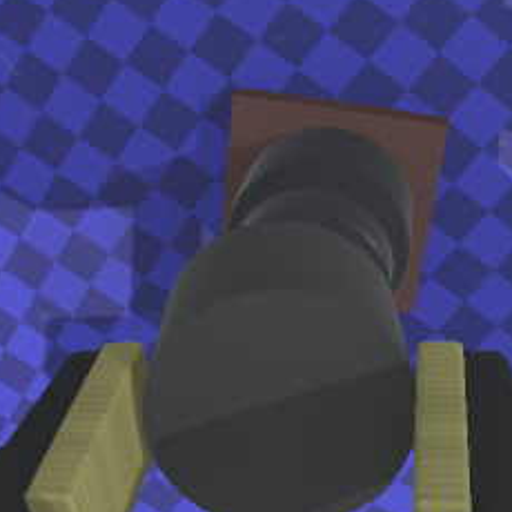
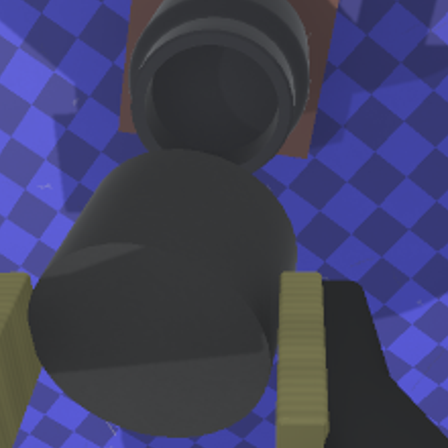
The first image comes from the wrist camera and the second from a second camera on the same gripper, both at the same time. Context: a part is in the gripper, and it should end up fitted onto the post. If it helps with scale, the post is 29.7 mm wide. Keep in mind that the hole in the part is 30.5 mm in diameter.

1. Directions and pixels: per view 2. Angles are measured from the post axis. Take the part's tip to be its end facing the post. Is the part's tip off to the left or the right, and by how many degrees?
The right, 7°
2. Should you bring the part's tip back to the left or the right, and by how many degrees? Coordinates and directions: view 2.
The left, 7°
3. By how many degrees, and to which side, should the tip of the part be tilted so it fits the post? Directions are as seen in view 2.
7° to the left
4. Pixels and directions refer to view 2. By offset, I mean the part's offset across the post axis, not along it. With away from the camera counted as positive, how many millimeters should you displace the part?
-10 mm
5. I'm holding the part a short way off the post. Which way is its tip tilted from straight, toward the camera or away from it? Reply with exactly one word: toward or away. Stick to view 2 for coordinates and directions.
toward
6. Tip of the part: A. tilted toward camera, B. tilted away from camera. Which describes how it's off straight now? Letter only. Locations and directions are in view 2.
A
